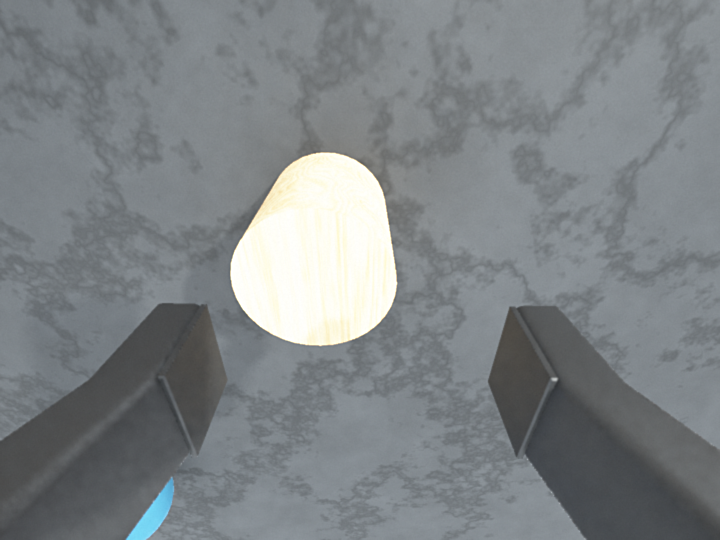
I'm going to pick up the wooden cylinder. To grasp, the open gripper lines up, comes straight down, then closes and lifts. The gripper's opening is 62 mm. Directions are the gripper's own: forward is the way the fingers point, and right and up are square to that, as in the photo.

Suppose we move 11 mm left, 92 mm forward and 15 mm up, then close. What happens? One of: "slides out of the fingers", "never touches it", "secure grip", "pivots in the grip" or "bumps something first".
slides out of the fingers

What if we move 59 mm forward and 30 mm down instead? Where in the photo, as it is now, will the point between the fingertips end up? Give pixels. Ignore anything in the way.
(358, 295)

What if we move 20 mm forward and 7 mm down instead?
(358, 312)

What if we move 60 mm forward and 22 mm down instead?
(358, 277)

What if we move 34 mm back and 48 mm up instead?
(360, 193)

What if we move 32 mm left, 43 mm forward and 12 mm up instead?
(254, 216)

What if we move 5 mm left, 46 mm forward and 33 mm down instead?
(344, 324)

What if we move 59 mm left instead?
(92, 343)
